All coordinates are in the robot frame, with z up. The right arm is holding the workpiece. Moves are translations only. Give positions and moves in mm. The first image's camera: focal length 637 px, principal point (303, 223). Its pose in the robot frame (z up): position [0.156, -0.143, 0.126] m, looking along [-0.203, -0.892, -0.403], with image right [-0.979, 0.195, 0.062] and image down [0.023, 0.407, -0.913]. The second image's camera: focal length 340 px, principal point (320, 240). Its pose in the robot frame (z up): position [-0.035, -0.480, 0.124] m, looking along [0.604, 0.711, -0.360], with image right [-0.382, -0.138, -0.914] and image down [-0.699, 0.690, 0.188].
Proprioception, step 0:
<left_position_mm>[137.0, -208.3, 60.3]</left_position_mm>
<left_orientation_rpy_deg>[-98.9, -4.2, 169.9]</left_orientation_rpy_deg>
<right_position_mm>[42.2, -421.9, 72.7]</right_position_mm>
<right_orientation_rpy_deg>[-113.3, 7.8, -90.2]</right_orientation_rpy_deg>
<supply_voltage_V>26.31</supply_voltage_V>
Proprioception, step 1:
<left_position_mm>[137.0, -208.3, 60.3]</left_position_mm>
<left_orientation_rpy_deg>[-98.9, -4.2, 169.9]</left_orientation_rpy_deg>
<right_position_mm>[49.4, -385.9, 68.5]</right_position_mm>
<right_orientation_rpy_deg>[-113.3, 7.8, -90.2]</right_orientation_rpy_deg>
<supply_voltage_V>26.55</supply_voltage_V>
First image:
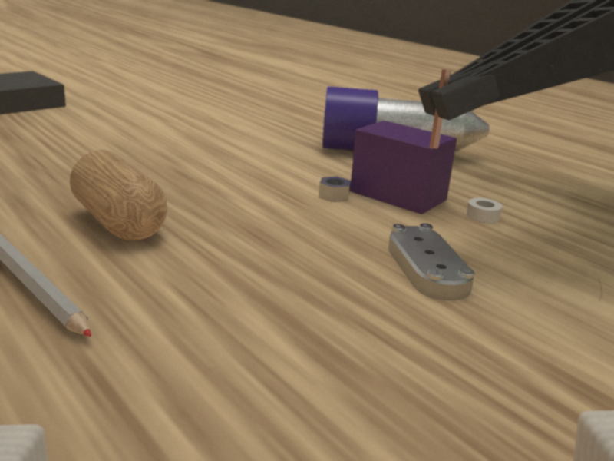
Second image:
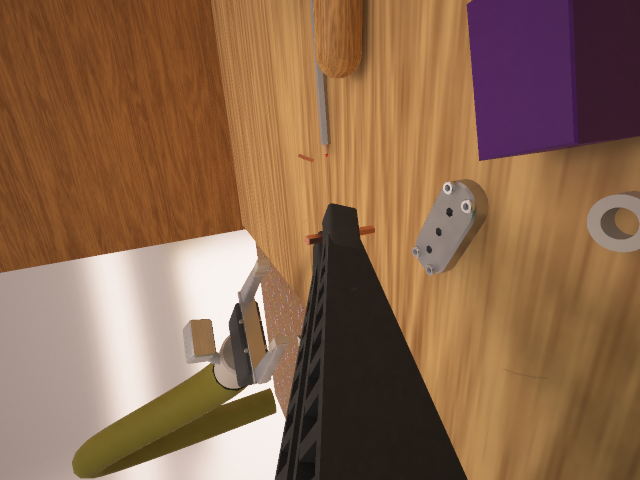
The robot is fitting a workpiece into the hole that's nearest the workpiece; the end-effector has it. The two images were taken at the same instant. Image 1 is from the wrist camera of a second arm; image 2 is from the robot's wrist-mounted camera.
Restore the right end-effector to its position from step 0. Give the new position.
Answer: [42.2, -421.9, 72.7]
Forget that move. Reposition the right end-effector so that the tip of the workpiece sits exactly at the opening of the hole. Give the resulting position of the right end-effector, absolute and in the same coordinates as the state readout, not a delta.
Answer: [49.9, -386.3, 26.1]
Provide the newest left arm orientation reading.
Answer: [-98.9, -4.2, 169.9]
